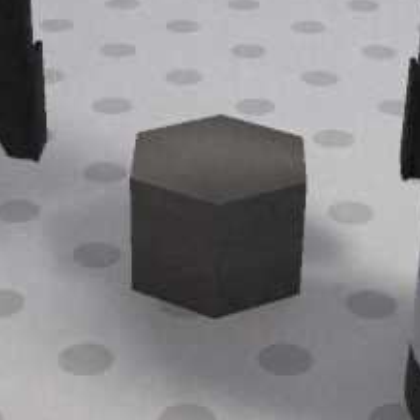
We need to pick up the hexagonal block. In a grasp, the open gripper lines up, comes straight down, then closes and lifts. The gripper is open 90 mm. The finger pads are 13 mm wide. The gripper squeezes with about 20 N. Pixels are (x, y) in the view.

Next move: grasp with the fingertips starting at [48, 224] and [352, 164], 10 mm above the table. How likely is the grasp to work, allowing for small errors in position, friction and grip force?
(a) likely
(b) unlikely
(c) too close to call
c
